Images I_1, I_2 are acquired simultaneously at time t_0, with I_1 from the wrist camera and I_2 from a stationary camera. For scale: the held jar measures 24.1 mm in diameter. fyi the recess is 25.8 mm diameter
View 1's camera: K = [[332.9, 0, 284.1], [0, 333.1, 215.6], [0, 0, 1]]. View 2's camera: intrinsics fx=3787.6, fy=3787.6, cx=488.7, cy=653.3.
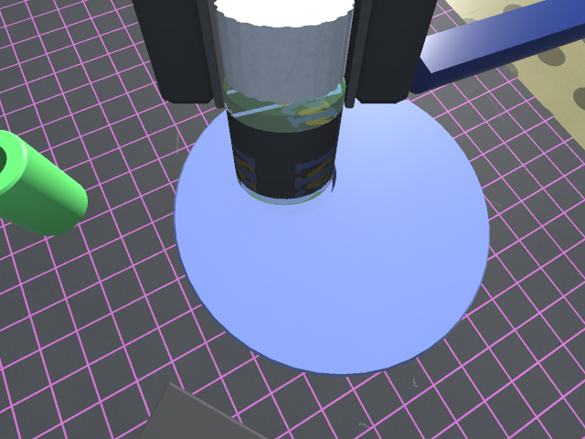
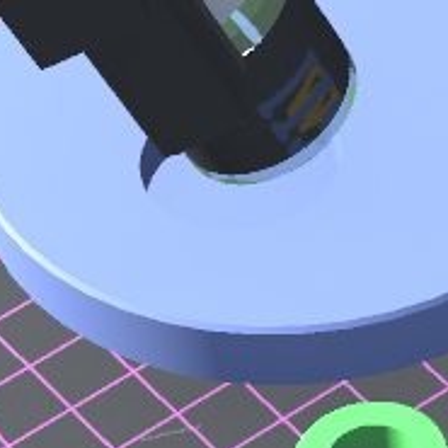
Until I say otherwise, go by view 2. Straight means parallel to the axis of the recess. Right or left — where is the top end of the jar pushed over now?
It is pushed over to the left.

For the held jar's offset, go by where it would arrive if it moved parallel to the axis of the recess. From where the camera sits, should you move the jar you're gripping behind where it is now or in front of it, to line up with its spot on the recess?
Behind

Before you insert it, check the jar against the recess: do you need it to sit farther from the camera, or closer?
Farther

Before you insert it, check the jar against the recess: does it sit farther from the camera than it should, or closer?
Closer

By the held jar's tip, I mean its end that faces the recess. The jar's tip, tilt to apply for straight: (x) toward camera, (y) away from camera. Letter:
x

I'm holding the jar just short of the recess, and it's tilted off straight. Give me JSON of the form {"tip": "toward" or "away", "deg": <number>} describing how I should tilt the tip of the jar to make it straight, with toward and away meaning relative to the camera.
{"tip": "toward", "deg": 3.1}

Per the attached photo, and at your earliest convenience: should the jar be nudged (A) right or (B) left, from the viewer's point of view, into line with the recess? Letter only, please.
B

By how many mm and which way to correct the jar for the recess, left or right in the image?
5.2 mm left
